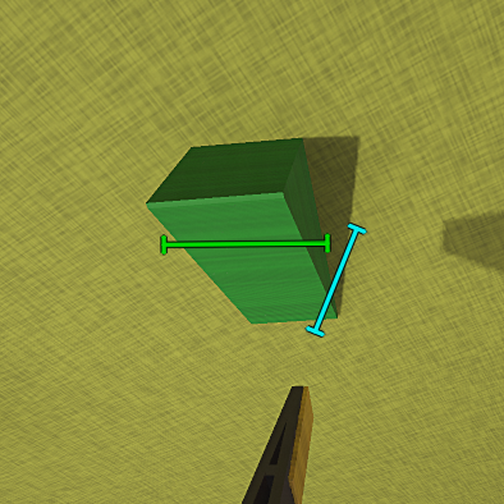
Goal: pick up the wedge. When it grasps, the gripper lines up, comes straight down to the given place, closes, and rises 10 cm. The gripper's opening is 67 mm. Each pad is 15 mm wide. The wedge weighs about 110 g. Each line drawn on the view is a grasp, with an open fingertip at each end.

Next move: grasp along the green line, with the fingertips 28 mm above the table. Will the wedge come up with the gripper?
Yes
